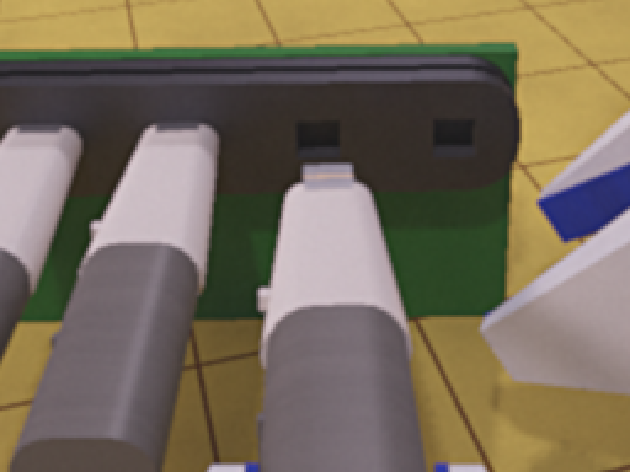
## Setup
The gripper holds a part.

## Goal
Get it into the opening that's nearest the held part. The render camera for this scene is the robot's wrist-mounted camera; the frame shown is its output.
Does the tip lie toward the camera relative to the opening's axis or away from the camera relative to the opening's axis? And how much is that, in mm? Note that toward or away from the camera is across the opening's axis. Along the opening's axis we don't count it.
toward, 3 mm
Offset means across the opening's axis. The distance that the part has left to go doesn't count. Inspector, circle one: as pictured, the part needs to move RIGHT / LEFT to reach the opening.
Left
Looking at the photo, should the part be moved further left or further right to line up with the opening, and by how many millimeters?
Further left, 2 mm
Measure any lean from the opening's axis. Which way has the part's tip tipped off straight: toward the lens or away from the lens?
Away from the lens, by 7°.
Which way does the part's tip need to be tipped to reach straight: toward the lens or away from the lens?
Toward the lens, by 7°.
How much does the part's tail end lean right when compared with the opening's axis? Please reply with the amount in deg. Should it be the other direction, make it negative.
2
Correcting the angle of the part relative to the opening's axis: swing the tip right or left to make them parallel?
right
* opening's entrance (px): (317, 140)
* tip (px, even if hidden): (327, 185)
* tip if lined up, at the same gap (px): (314, 198)
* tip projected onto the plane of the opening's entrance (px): (329, 127)
